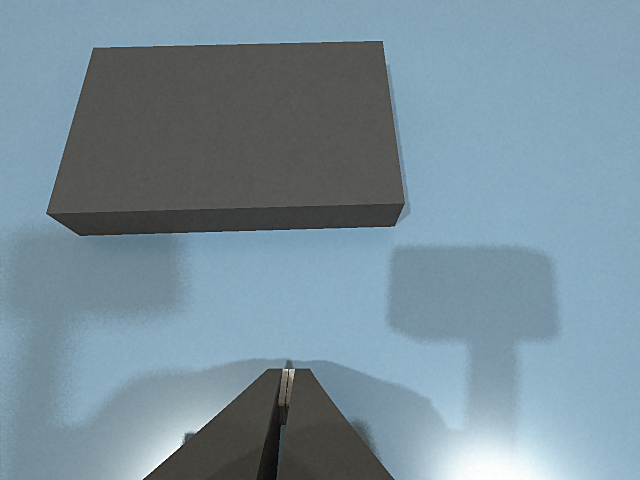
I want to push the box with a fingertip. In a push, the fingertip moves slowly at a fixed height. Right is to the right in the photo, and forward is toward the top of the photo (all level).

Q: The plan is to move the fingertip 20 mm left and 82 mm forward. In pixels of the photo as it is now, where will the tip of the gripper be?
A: (247, 164)

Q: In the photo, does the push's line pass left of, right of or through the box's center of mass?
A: Through it

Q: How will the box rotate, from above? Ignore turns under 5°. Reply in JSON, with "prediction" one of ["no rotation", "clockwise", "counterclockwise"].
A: {"prediction": "no rotation"}
